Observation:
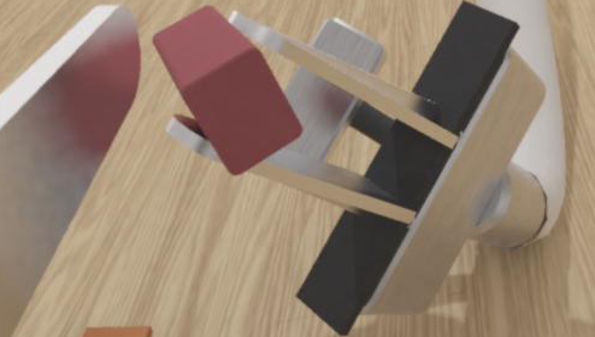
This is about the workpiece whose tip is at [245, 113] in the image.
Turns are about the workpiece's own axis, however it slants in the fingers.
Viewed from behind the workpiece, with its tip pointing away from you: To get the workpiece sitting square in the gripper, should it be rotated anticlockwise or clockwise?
clockwise
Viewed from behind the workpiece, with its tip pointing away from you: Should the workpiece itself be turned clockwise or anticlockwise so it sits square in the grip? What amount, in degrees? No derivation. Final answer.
30 degrees clockwise
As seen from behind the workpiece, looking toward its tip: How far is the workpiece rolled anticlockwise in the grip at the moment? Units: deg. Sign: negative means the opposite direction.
30
